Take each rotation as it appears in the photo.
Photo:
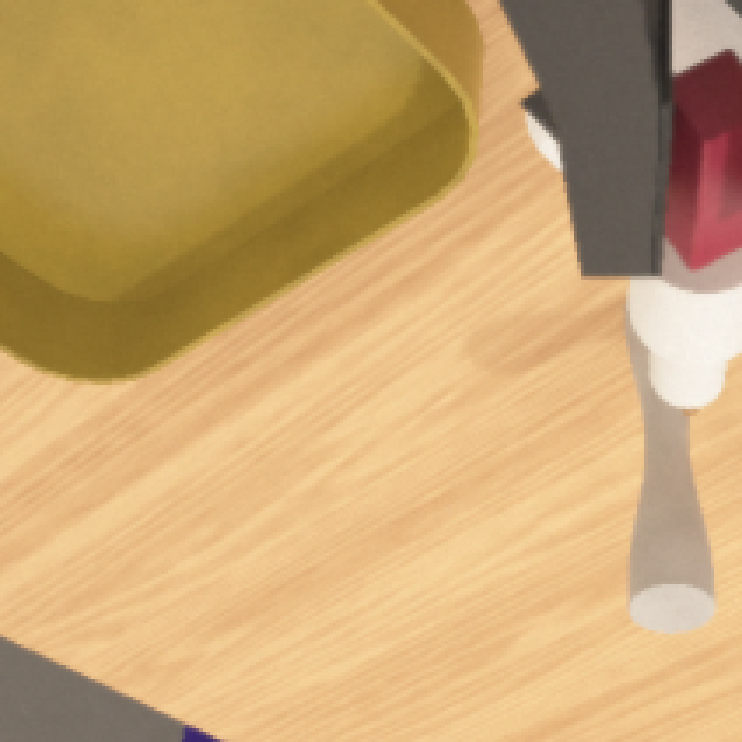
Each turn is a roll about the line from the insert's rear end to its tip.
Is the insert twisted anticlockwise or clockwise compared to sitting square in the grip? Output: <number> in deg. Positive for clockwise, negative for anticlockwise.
-31
